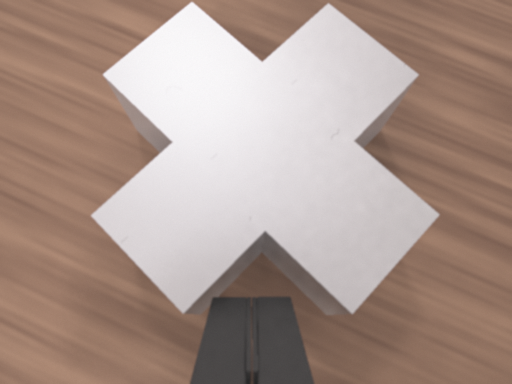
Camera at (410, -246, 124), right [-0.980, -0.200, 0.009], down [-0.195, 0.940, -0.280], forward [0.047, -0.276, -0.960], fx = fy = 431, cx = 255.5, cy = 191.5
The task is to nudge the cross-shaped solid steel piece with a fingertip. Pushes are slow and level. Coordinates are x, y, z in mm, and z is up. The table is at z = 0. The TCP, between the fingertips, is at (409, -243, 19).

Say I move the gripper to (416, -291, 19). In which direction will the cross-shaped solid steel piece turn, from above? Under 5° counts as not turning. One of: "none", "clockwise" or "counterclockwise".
none
